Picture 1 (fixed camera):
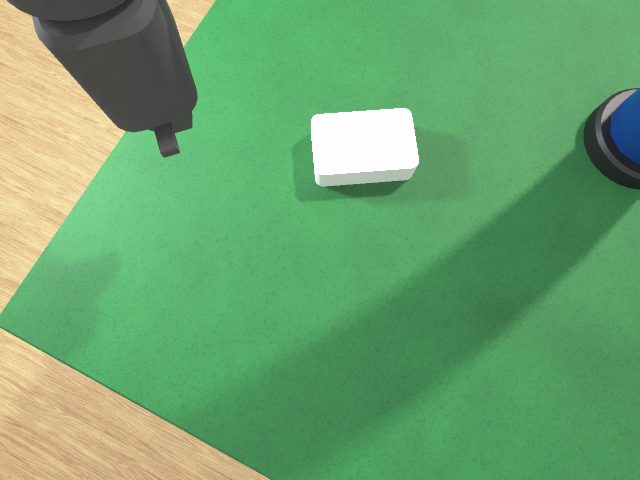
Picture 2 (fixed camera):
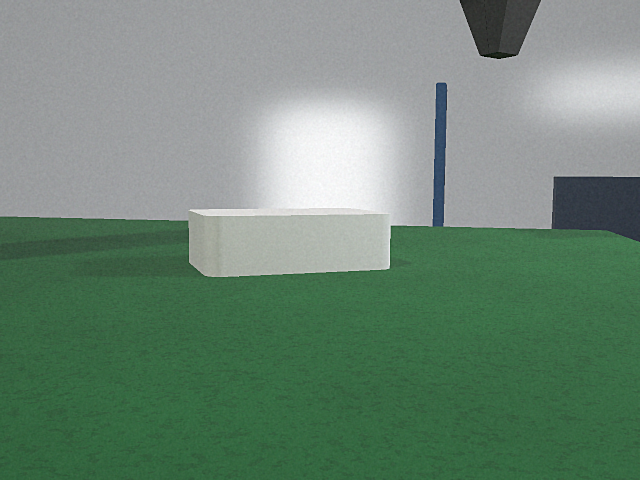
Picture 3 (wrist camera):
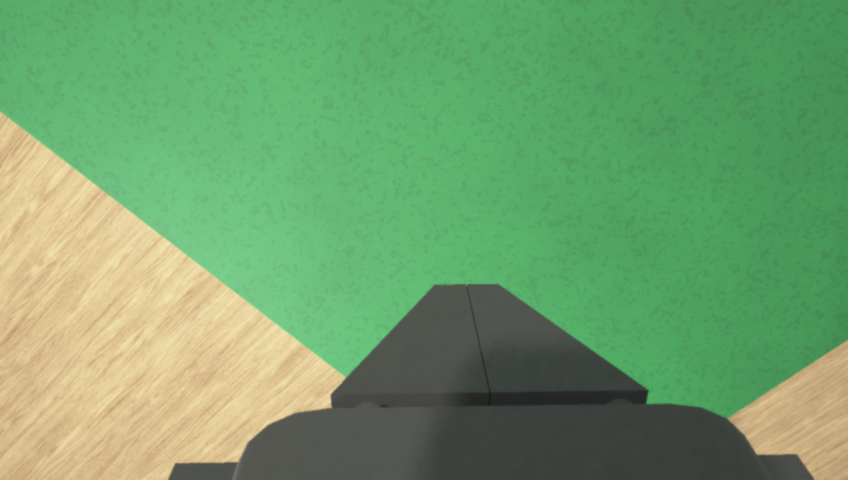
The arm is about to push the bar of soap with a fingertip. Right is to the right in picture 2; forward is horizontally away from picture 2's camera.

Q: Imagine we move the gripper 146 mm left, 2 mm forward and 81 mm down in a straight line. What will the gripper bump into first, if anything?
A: Nothing
